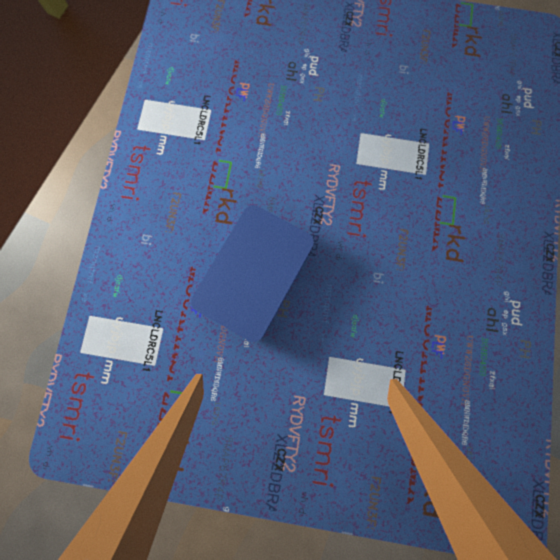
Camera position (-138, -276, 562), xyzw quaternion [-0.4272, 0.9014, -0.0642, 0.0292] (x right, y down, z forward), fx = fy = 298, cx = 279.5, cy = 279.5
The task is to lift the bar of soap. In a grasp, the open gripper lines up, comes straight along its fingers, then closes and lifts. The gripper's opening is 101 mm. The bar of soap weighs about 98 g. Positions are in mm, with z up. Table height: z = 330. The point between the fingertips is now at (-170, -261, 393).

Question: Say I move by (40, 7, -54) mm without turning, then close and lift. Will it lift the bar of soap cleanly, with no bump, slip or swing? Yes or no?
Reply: No

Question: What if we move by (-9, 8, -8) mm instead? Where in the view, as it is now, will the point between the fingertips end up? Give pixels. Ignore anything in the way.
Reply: (295, 405)

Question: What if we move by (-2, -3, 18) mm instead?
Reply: (305, 392)

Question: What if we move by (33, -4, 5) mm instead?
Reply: (263, 333)

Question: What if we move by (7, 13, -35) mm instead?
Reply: (271, 379)

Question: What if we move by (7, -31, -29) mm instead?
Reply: (323, 337)

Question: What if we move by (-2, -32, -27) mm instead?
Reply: (334, 347)

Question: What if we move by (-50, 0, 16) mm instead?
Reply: (364, 478)
